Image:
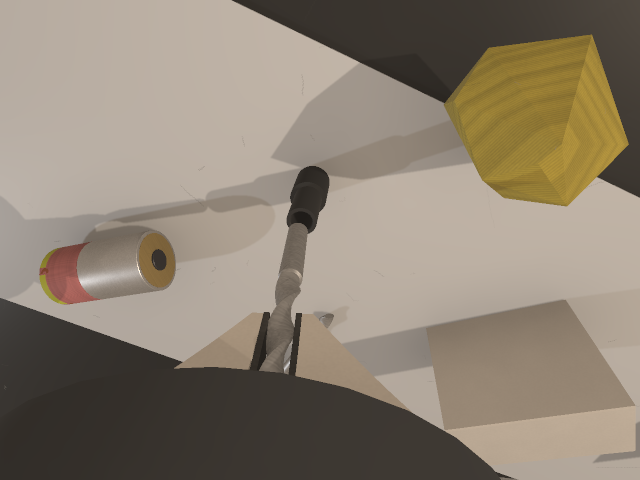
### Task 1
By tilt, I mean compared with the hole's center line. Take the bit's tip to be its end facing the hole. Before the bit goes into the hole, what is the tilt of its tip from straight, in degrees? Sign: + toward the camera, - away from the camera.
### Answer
-7°

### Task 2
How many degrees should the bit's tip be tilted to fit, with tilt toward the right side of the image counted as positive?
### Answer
3°

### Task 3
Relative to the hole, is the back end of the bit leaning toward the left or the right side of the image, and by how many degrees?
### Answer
Toward the right side, 3 degrees

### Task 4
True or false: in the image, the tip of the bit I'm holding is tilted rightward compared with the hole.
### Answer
False
